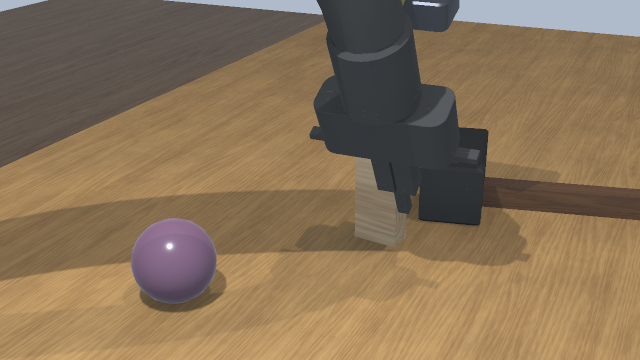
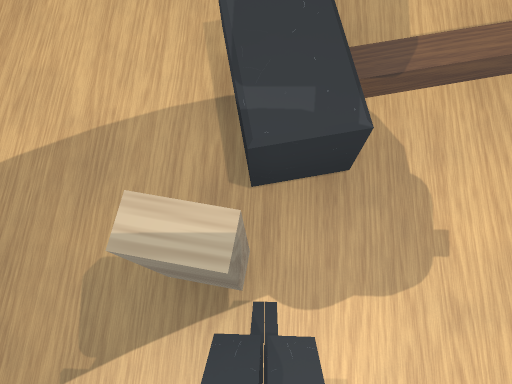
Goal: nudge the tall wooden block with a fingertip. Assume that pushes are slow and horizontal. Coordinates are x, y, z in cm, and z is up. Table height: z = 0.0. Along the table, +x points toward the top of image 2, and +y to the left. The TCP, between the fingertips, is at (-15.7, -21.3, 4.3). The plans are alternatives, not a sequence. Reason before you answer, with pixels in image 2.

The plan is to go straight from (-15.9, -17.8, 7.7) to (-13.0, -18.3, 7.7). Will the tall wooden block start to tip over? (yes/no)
Center of mass: (195, 251)
Path: (154, 317) to (176, 229)
The push is 7.7 cm up, and the edge of the base is 1.1 cm past the center of mass.
Tipping takes table friction over about 0.1, and most tables have more.
Answer: yes

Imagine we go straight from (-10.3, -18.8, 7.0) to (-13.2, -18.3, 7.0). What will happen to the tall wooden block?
Center of mass: (195, 251)
Path: (198, 162) to (180, 237)
The push is 7.0 cm up, and the edge of the base is 1.1 cm past the center of mass.
Tipping takes table friction over about 0.2, and most tables have more.
Answer: It starts to tip over.

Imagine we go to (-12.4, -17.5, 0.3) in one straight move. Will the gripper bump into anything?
Path of the gripper's tip: (264, 310) to (192, 247)
Height above the table: 4.3 cm to 0.3 cm
After 1.5 cm, a finger hits the tall wooden block at (237, 284).
Answer: Yes.

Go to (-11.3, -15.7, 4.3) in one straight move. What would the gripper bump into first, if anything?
Path of the gripper's tip: (264, 310) to (137, 207)
Height above the table: 4.3 cm to 4.3 cm
After 1.2 cm, a finger hits the tall wooden block at (236, 283).
Answer: The tall wooden block

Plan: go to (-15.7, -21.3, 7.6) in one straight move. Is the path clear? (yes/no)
Path of the gripper's tip: (264, 310) to (264, 309)
Height above the table: 4.3 cm to 7.6 cm
Nothing is in the way.
Answer: yes
